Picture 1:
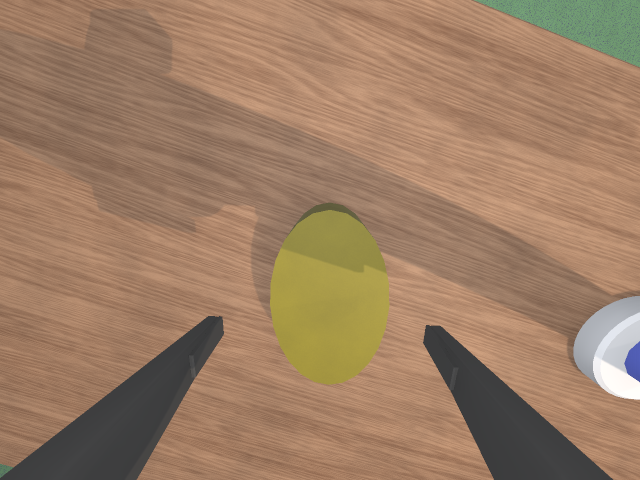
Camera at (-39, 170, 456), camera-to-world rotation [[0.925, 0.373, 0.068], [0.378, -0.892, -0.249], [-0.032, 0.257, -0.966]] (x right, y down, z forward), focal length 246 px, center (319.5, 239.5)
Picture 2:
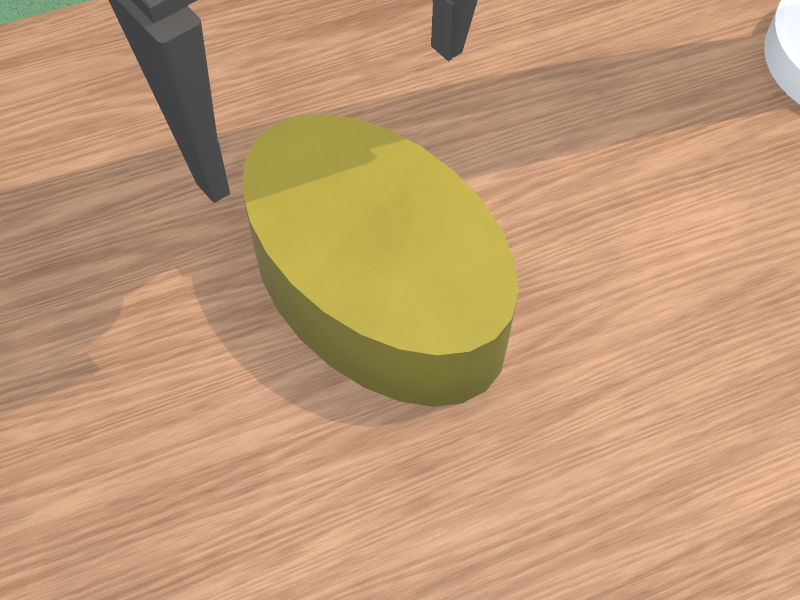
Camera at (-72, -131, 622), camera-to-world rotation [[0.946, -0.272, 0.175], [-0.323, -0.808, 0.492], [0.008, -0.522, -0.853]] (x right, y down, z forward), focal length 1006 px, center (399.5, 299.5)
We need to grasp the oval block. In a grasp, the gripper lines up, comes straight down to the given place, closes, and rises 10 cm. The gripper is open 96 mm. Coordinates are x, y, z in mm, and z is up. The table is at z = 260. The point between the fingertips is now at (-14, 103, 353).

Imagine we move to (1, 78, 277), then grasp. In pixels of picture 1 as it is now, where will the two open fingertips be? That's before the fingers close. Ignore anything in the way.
(270, 300) and (389, 305)

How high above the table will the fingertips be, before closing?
17 mm

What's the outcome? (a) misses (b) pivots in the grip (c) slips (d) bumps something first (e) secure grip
e

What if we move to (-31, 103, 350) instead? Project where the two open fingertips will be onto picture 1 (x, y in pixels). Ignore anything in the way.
(191, 308) and (388, 316)

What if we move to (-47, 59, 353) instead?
(139, 371) and (324, 379)
